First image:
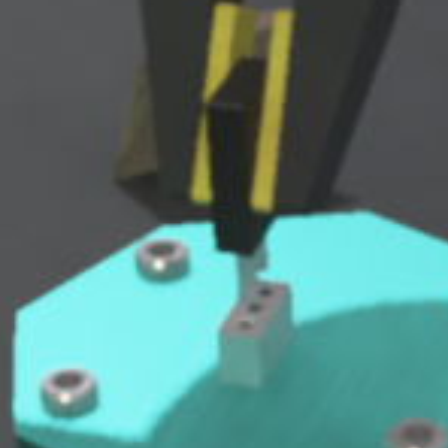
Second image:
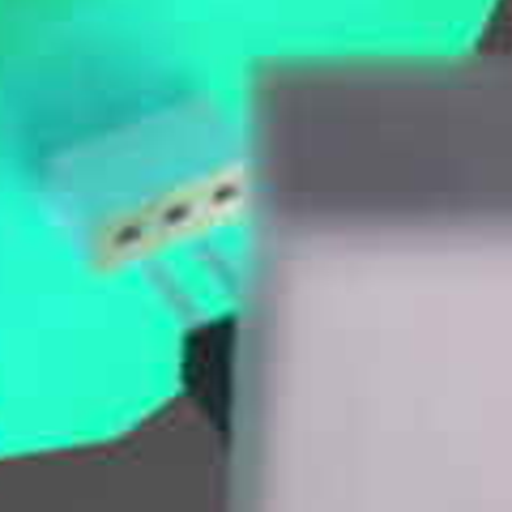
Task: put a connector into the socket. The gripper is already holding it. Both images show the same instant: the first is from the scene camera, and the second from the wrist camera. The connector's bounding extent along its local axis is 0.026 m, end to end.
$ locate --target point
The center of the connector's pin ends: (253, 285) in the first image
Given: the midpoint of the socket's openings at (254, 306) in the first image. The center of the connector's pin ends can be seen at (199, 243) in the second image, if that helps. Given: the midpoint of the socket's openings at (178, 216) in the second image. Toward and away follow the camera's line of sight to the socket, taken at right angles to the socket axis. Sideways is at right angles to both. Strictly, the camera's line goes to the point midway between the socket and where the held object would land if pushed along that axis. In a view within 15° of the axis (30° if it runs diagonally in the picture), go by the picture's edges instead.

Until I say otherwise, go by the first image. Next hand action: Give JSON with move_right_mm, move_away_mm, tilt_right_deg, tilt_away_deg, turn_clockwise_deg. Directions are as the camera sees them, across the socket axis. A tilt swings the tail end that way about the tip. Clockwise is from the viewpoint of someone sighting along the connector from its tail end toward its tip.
{"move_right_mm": 0.0, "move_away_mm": 0.0, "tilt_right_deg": 0, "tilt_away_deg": 0, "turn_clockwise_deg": 0}
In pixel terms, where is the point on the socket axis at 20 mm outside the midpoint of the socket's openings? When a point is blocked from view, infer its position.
(245, 149)
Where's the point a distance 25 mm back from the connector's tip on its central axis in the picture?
(242, 86)
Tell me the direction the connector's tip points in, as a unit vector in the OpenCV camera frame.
[0.05, 0.91, 0.42]
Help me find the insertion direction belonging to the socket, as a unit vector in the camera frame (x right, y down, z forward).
[0.05, 0.91, 0.42]
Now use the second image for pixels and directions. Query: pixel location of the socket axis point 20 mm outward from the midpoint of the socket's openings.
(356, 433)
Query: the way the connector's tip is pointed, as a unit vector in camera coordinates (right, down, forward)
[-0.50, -0.48, 0.71]
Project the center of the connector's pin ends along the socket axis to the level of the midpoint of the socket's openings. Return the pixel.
(177, 216)
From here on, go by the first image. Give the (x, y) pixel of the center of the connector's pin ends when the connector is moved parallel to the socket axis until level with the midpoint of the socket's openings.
(254, 306)
